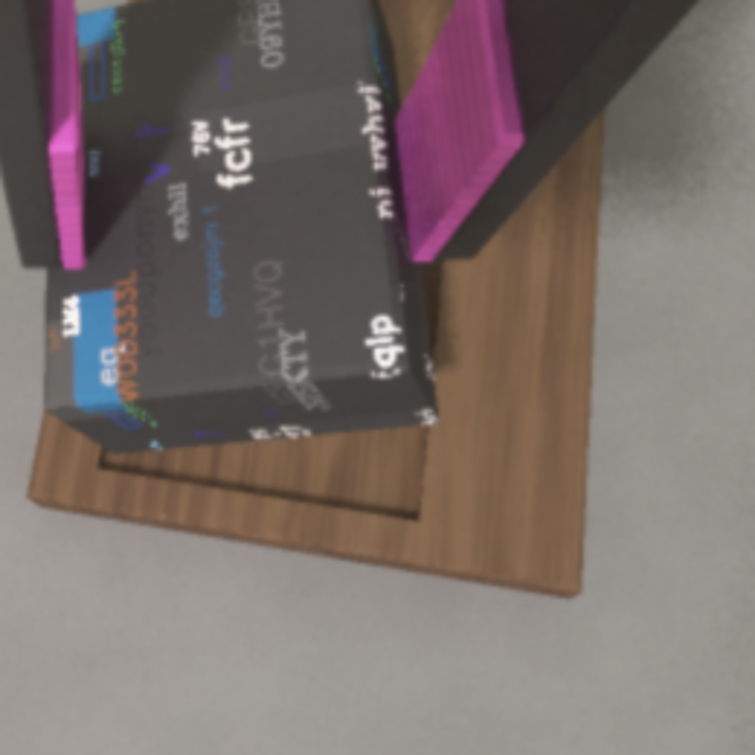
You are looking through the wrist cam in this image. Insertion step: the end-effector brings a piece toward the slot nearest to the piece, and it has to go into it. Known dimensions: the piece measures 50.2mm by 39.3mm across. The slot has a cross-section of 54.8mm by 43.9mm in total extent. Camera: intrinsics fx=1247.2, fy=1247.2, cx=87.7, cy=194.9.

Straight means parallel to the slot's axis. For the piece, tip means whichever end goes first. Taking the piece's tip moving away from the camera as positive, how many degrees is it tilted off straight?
-3.5°
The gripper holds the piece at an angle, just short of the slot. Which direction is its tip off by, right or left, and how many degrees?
Right, 10.9 degrees
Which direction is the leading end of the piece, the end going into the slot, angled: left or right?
right
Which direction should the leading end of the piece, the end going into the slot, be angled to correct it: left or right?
left
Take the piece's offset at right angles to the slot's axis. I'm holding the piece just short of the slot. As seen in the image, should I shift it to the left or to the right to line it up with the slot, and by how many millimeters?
To the right, 2 mm
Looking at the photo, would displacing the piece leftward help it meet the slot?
No
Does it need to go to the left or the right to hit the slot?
right
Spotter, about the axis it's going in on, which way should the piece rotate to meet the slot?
Clockwise
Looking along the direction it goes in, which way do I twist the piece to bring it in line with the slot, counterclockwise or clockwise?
Twist it 11.6° clockwise.
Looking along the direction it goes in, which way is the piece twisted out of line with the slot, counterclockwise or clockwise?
It's twisted 11.6° counterclockwise out of line.
